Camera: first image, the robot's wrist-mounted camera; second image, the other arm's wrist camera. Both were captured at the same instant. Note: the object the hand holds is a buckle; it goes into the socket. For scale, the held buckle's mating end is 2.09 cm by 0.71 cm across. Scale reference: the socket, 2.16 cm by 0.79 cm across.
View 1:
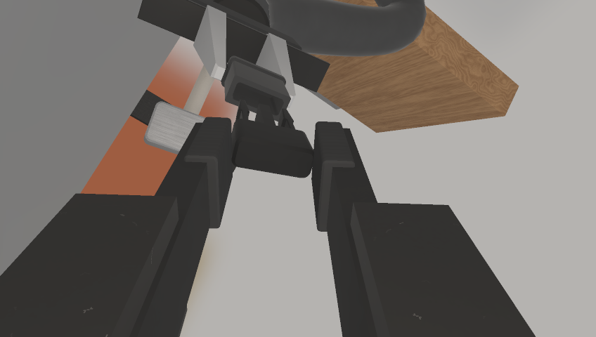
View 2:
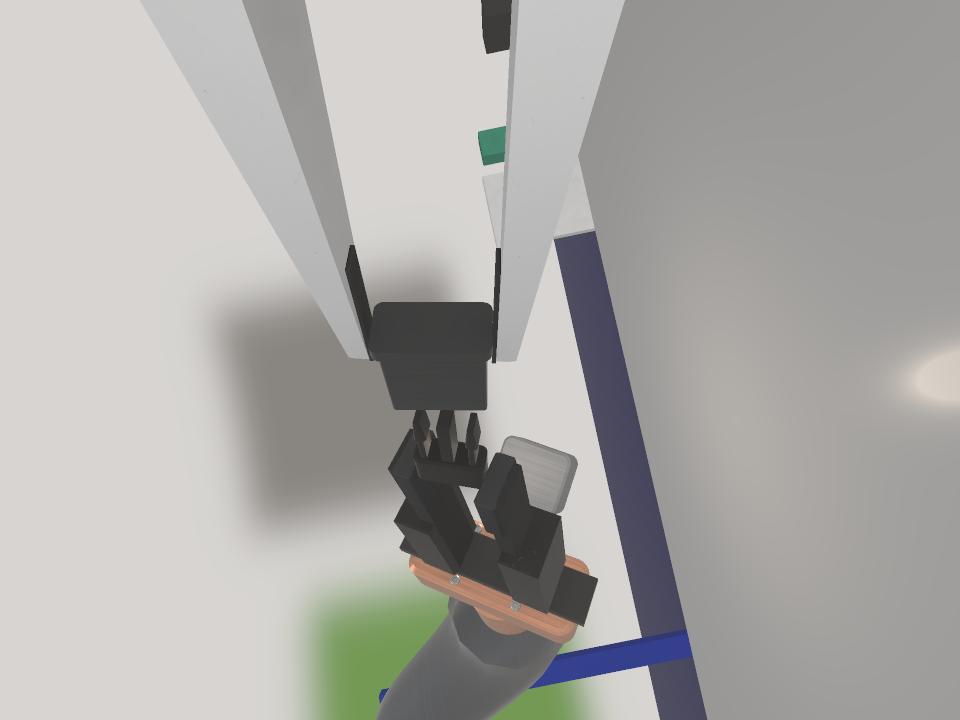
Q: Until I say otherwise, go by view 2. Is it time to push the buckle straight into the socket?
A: Not yet. Roll the buckle 9° clockwise, as seen from its rear end. Then push it straight in.
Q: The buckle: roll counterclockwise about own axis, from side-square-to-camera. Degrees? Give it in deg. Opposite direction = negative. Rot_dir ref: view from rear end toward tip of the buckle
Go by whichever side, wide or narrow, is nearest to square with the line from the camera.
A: 20
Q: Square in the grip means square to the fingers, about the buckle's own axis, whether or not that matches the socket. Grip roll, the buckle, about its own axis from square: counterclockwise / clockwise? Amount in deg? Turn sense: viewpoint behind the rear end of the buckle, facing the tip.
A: 13° clockwise
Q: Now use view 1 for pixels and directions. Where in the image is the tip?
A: (261,112)
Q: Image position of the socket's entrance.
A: (258,99)
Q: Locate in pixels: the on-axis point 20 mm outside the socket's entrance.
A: (262,115)
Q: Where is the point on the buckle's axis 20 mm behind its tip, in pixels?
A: (266,131)
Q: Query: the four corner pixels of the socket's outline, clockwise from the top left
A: (237,81), (285,100), (277,116), (230,98)
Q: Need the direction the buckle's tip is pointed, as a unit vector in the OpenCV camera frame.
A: [-0.17, -0.45, 0.88]
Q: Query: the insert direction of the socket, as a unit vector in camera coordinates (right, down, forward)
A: [-0.16, -0.46, 0.88]
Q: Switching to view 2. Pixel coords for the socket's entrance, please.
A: (441,390)
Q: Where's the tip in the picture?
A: (444,418)
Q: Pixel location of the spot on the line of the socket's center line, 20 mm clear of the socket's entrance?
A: (446,423)
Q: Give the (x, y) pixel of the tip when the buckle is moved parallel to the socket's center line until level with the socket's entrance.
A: (440,391)
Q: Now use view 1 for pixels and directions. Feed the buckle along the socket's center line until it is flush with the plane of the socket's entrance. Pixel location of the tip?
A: (258,99)
